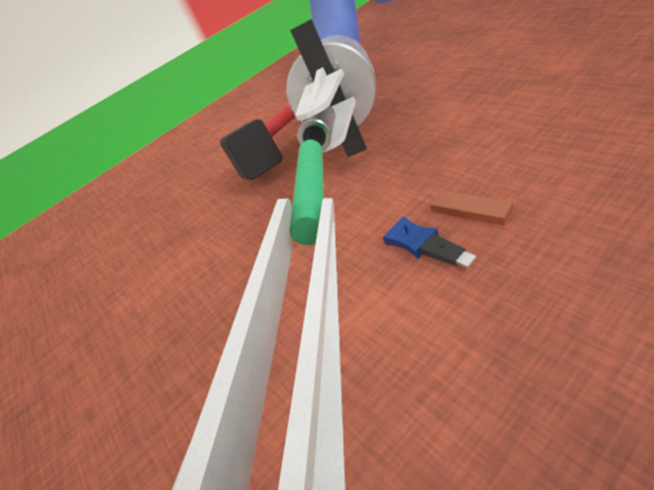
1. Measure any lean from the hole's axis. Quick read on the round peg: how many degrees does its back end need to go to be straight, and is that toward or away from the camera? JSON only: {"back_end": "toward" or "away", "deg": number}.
{"back_end": "away", "deg": 2}
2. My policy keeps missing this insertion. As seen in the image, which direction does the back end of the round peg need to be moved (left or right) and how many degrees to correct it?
Left, 5 degrees
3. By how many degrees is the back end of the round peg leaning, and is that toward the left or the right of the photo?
5°, toward the right.
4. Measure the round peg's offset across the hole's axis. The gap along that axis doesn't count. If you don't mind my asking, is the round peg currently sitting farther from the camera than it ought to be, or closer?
farther
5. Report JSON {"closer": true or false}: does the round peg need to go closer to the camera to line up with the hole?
{"closer": true}
